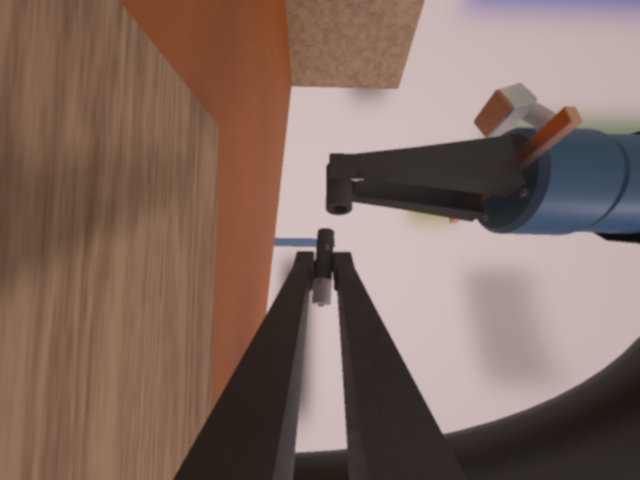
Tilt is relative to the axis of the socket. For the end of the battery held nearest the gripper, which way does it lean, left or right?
left
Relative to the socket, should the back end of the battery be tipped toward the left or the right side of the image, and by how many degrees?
Toward the right side, 3 degrees
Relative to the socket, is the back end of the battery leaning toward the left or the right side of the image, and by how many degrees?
Toward the left side, 3 degrees
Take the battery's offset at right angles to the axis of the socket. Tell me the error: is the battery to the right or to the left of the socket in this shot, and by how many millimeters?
To the left, 9 millimeters
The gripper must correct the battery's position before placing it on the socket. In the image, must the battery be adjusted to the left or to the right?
To the right
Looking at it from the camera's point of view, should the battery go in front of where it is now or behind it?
behind
